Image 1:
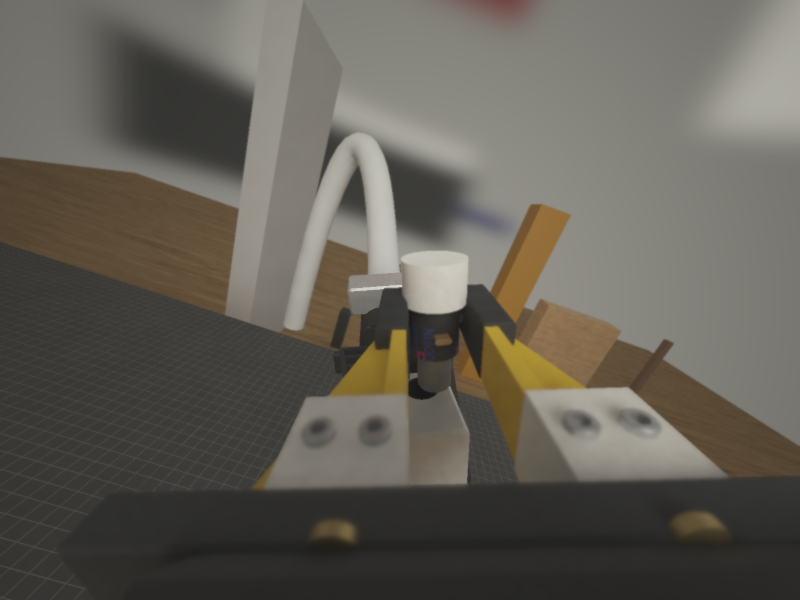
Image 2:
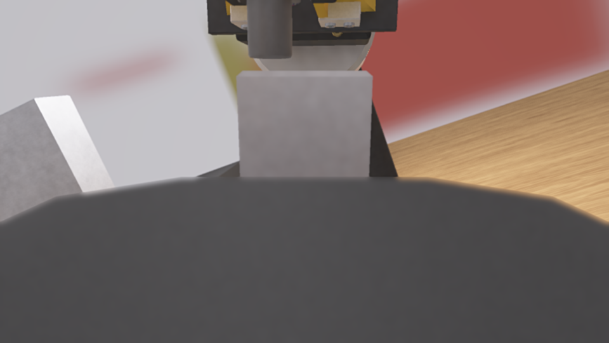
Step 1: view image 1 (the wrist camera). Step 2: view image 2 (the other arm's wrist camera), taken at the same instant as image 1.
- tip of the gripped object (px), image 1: (434, 382)
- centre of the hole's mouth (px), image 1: (421, 387)
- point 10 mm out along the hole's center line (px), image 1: (420, 366)
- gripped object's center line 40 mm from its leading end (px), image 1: (434, 283)
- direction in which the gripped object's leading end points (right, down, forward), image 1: [0.04, 0.93, 0.37]
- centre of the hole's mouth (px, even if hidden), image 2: (285, 72)
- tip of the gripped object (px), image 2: (270, 57)
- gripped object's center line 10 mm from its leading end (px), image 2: (269, 20)
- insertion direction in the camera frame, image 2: [0.00, 0.98, 0.21]
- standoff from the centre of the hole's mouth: 5 mm
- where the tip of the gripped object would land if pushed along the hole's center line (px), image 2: (270, 73)
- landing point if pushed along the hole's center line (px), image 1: (434, 391)
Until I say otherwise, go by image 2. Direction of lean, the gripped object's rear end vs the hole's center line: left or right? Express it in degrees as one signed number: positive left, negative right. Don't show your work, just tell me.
0
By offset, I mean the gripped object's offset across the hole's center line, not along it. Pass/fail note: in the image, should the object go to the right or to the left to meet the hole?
To the right
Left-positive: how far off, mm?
4 mm
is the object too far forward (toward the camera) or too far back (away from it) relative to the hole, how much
too far back, 3 mm
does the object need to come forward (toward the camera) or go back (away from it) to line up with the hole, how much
forward, 3 mm
